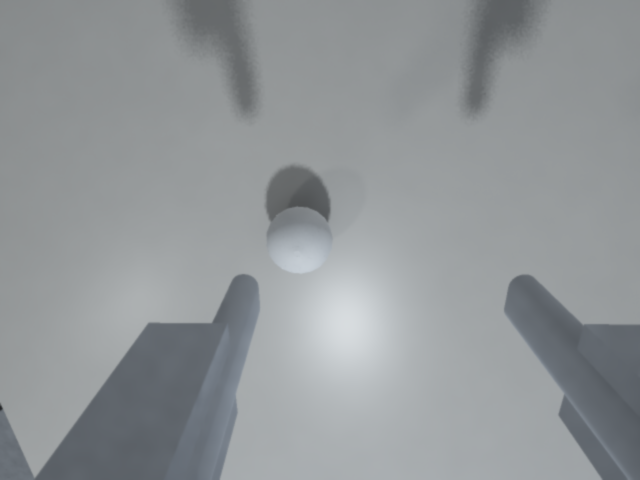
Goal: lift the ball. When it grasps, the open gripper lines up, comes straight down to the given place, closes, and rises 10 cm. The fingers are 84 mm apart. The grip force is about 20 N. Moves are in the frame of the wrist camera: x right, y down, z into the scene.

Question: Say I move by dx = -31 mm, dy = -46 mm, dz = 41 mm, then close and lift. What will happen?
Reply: The fingers miss it, and close on air.

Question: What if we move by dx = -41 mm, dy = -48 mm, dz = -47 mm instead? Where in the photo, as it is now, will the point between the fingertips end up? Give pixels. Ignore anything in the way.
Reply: (234, 113)

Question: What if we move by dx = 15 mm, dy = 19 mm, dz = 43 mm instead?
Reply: (400, 324)

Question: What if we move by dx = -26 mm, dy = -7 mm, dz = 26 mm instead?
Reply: (307, 270)

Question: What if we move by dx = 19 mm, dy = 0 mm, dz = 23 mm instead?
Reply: (419, 288)
